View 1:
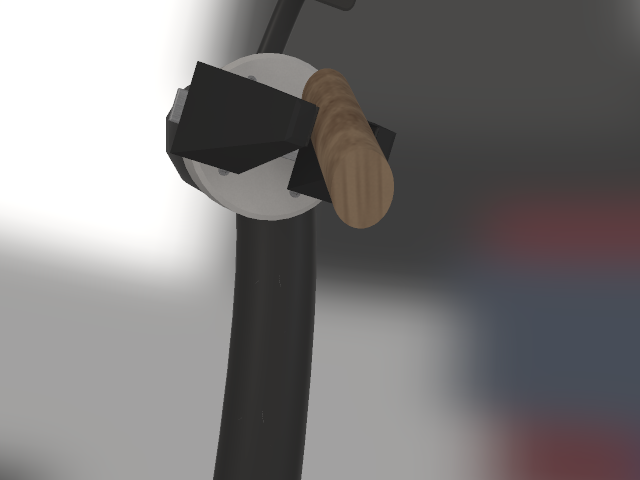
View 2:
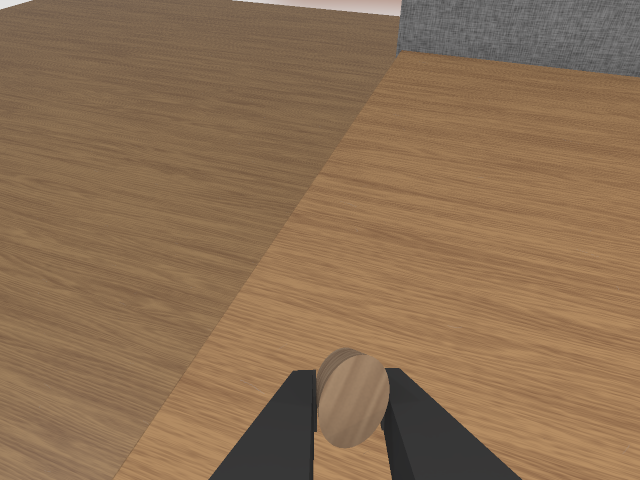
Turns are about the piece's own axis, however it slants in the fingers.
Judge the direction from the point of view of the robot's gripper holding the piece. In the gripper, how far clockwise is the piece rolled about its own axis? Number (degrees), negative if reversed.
27

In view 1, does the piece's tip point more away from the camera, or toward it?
Toward
